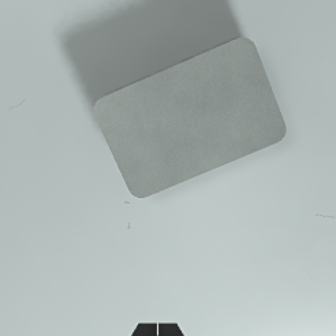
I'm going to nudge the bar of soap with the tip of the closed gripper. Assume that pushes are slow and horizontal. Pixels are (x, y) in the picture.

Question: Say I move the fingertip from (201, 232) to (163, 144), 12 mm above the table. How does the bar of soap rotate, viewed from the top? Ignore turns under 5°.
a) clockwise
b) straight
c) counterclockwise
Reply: a

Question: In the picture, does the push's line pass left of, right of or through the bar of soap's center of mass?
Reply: Left of it

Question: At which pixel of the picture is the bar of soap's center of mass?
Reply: (188, 117)

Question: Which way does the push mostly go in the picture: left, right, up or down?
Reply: up
